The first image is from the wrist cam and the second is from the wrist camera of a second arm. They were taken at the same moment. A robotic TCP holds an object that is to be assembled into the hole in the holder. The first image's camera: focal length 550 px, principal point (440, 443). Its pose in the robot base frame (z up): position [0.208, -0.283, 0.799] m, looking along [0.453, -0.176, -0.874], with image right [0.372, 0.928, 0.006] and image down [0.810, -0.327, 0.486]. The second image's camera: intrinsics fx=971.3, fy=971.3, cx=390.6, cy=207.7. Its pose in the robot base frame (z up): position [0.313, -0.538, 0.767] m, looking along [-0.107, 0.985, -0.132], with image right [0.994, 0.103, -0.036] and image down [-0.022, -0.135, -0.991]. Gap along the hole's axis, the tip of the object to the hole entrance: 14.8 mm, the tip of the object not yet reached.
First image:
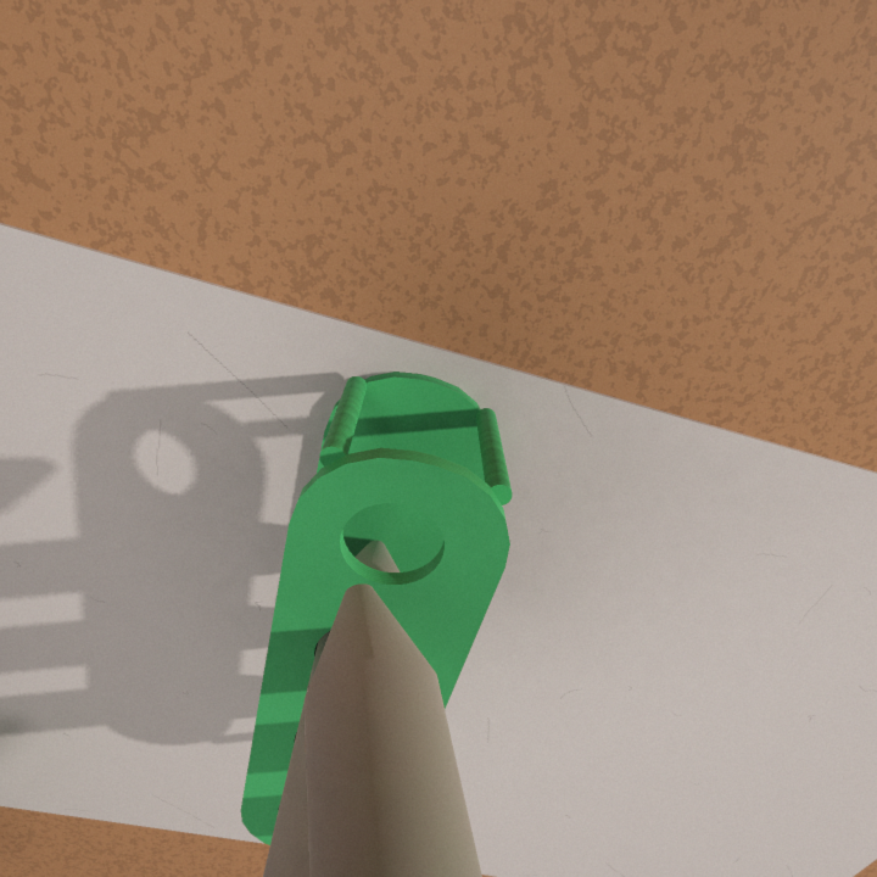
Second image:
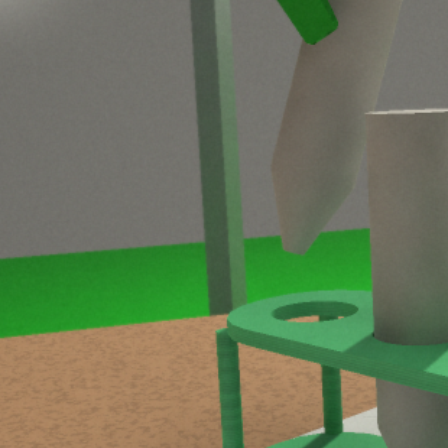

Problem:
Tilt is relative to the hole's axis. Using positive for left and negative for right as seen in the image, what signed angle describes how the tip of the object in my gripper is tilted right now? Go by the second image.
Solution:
17°
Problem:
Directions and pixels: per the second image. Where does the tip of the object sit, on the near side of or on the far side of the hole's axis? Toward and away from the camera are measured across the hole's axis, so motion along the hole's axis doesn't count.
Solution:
Near side
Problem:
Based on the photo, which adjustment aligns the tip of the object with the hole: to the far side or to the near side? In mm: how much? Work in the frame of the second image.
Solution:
Far side, 2.7 mm
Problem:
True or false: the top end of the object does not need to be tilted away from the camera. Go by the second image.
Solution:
True
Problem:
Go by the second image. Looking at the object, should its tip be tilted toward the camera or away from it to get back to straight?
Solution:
away
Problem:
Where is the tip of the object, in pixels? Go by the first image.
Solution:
(359, 592)
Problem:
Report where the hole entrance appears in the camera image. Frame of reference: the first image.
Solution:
(392, 545)
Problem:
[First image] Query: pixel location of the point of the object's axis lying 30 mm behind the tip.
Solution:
(384, 784)
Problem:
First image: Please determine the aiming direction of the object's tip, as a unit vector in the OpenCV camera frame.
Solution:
[-0.22, -0.64, 0.73]
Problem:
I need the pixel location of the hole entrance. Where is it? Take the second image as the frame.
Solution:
(314, 311)
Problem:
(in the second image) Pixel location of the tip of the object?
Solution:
(293, 252)
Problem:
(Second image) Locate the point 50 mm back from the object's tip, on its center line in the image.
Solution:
(347, 40)
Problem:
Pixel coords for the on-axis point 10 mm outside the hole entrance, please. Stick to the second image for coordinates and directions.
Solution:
(312, 269)
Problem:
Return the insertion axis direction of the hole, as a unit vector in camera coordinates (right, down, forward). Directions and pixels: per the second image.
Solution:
[0.04, 0.99, 0.13]
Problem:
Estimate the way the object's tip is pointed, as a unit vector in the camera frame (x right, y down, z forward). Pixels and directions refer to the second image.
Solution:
[-0.25, 0.97, 0.04]
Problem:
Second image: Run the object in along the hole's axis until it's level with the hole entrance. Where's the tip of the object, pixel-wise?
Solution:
(296, 314)
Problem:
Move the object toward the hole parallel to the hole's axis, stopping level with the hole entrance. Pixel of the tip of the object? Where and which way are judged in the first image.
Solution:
(368, 537)
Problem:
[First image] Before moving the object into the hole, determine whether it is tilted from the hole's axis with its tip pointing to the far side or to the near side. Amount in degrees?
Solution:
Near side, 10°
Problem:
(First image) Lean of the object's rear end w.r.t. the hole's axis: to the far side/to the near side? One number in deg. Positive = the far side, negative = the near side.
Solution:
10
